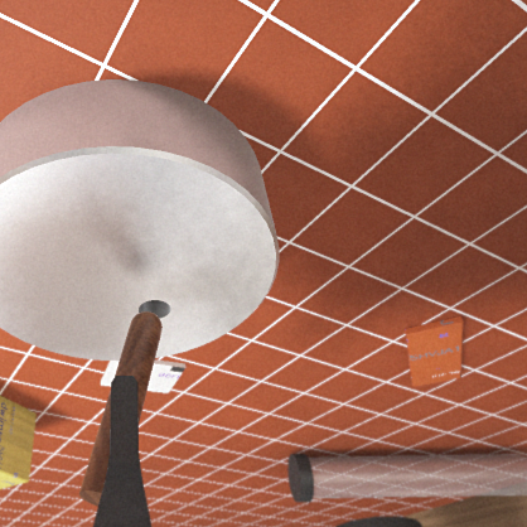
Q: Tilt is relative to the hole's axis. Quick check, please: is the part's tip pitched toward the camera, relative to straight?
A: No

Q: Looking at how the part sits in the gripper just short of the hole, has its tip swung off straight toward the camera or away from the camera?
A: Its tip has swung 4° away from the camera.

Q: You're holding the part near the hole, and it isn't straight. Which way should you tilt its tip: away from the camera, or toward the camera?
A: toward

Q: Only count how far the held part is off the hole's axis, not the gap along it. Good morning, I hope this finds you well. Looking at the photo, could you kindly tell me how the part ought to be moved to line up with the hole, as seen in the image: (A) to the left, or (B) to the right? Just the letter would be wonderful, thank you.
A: B

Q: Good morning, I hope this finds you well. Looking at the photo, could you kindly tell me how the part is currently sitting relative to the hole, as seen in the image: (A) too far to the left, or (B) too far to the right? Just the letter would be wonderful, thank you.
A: A

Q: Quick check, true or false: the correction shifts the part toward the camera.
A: False

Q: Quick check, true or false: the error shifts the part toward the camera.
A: True

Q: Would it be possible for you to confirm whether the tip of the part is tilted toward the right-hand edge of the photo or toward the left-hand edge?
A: It is tilted toward the right-hand edge.

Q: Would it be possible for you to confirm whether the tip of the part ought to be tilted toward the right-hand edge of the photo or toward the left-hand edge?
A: It ought to be tilted toward the left-hand edge.
